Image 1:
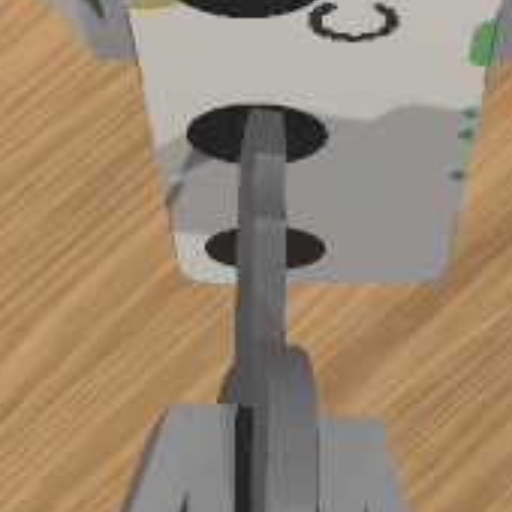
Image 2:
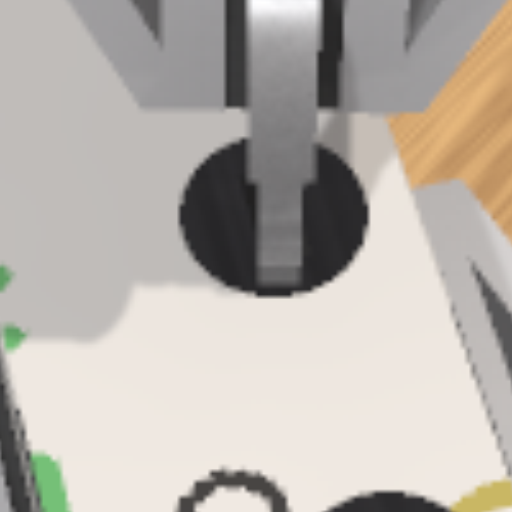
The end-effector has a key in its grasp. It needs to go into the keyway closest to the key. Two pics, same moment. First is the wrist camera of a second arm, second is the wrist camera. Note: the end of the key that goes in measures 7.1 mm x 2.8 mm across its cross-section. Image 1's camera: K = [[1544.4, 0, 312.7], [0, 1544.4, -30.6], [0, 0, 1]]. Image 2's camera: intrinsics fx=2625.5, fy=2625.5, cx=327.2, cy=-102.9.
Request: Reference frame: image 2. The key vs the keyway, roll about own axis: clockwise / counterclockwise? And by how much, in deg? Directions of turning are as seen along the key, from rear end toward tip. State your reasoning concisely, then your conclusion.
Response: Across its tip, its midline runs from [258, 269] to [300, 270]
Matched to the keyway, that would run from [259, 274] to [299, 265]
So it's rolled about 16° clockwise
Answer: Clockwise, 16 deg
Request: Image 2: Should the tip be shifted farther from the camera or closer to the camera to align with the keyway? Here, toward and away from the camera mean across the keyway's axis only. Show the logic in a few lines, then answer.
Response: Image 2: tip at [279, 269], keyway at [274, 214]
Image 1: tip at [264, 115], keyway at [257, 135]
Let g be the gap along the axis, d the offset away from image 2's camera, and s the offset to the right in image 2
s ≈ 0.4 mm
In image 2 it looks -3.8 mm out along the axis: 0.52 g + 0.85 d = -3.8
In image 1 it looks -1.8 mm out along the axis: 0.9 g + 0.42 d - 0.1 s = -1.8
Solving: g = 0.2 mm, d = -4.6 mm
Answer: Farther
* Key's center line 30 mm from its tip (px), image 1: [258, 455]
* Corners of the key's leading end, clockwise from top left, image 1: [252, 108], [282, 112], [276, 122], [246, 118]
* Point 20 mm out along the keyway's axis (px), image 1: [252, 348]
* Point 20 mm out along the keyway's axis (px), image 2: [276, 47]
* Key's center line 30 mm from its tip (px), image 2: [284, 10]
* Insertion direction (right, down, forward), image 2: [-0.02, 0.62, 0.78]
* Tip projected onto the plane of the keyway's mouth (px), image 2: [279, 271]
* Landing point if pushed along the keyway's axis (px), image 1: [264, 113]
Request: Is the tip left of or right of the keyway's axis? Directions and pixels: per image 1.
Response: Right
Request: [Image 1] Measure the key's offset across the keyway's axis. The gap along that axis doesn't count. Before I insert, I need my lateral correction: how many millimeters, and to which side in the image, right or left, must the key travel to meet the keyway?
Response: 0.7 mm, left
